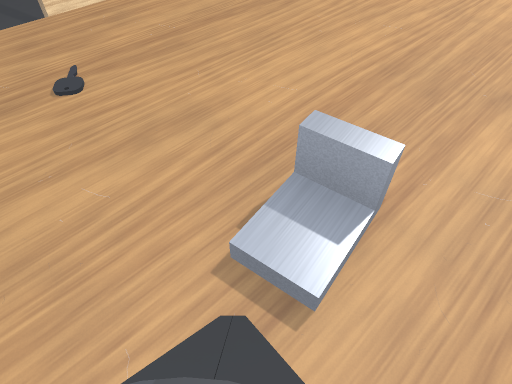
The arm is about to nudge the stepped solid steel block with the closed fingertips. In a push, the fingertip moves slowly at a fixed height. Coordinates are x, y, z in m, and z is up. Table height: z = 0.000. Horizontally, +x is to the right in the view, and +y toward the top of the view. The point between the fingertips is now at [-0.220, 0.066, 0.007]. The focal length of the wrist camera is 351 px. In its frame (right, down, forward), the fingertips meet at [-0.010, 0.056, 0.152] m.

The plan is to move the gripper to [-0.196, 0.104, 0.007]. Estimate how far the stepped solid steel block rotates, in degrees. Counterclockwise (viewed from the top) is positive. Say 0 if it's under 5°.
0

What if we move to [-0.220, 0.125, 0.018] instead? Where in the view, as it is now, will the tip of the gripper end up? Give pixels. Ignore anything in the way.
[237, 202]

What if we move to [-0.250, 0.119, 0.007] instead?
[180, 225]

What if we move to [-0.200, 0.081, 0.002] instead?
[277, 295]
